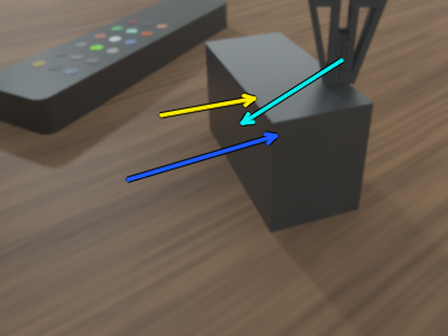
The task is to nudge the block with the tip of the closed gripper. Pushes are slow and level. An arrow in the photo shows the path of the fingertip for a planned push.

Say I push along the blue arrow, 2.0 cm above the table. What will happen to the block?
It slides, and turns counterclockwise by about 30° (seen from above).
